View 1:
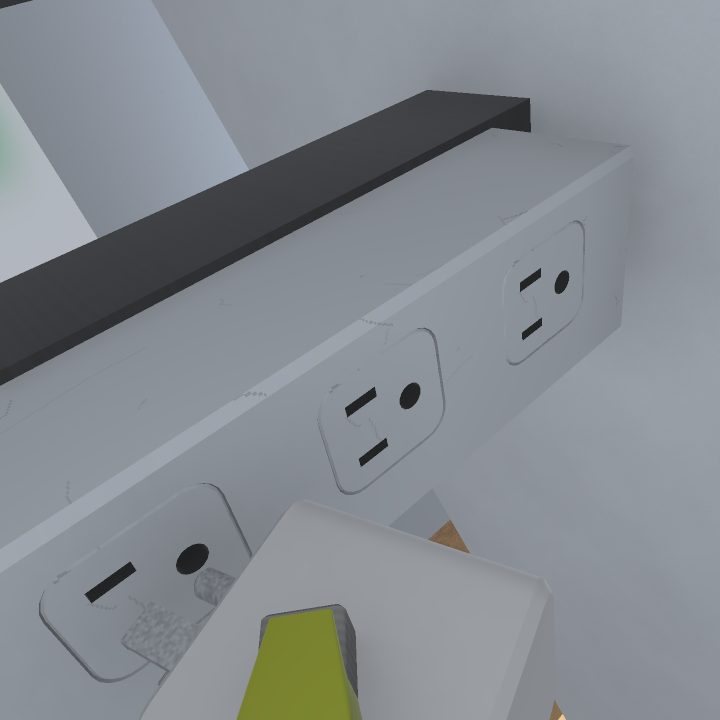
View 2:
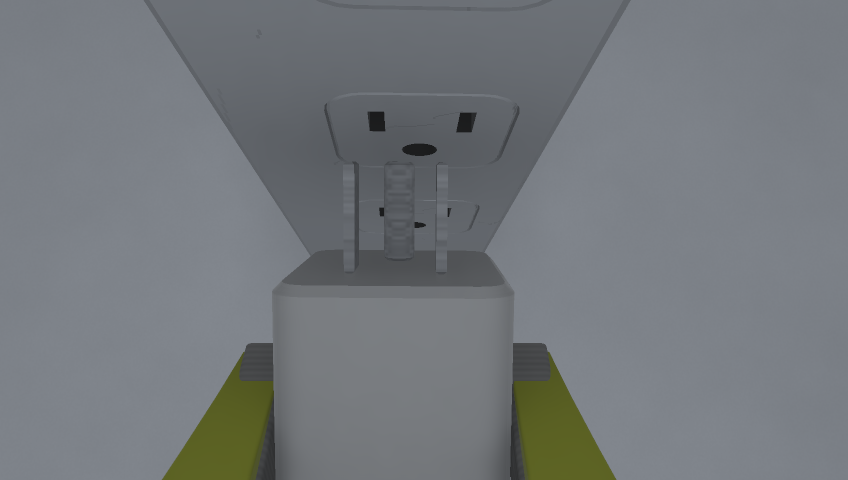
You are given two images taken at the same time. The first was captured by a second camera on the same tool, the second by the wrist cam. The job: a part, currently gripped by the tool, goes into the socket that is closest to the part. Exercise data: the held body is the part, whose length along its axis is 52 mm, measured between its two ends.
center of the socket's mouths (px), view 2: x=420, y=135
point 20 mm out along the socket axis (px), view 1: x=224, y=675
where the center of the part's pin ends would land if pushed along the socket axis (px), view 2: x=398, y=134
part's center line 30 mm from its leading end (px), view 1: x=346, y=699
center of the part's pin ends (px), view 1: x=178, y=614
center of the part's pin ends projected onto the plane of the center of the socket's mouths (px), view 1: x=166, y=597
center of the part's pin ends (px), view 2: x=398, y=161
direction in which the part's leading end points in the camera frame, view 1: [-0.86, -0.16, 0.49]
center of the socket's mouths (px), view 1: x=159, y=583
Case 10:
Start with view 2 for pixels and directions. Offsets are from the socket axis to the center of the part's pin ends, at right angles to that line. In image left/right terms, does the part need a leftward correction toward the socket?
No
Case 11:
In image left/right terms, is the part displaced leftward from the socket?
Yes
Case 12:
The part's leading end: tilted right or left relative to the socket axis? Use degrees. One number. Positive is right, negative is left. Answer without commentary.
0
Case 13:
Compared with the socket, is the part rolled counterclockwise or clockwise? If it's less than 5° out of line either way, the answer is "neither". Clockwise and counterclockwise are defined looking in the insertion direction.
neither
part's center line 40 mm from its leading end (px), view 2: x=397, y=422
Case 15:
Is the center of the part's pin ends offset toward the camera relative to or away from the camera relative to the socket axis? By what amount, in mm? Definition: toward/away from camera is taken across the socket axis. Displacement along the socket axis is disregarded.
toward, 0.3 mm
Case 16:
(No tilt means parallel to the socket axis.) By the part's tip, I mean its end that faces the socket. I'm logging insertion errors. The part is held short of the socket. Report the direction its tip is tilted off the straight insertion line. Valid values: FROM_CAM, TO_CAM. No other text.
TO_CAM
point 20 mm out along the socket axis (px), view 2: x=420, y=267
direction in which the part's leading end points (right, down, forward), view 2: [0.01, -0.99, -0.12]
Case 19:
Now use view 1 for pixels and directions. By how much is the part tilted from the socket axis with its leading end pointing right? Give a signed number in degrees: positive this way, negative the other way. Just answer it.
-20
